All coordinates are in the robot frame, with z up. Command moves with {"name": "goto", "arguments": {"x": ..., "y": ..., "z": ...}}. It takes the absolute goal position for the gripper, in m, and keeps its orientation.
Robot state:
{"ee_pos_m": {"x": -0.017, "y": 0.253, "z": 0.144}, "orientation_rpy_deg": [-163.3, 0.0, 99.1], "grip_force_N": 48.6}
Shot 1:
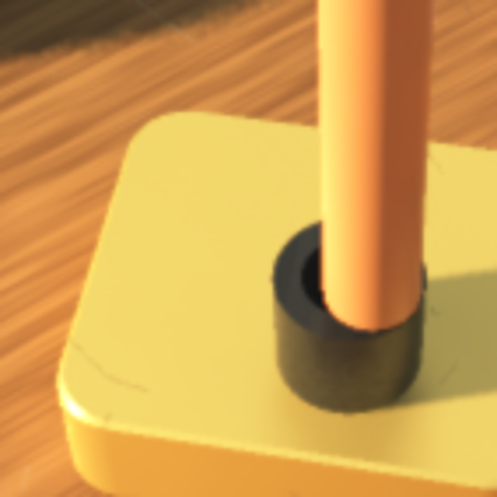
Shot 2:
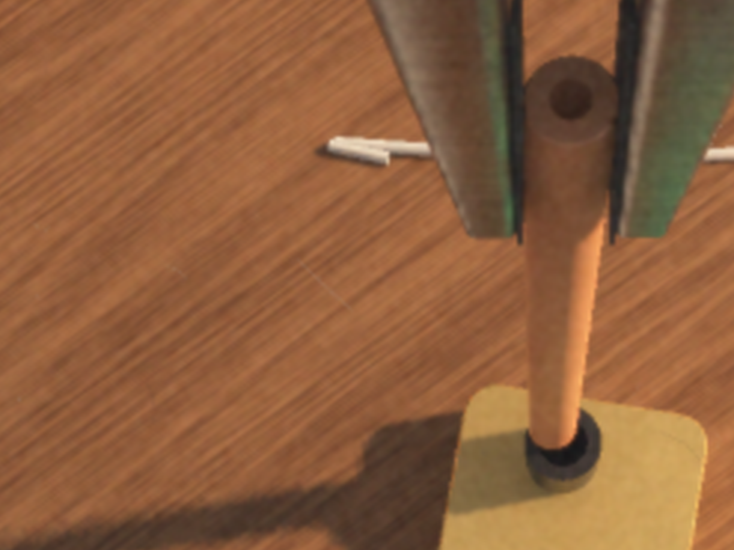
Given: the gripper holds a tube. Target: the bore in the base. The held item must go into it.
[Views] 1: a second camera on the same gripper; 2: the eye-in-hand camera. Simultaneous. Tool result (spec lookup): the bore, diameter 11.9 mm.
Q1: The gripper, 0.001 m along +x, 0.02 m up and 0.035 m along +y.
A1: {"name": "goto", "arguments": {"x": -0.016, "y": 0.288, "z": 0.164}}
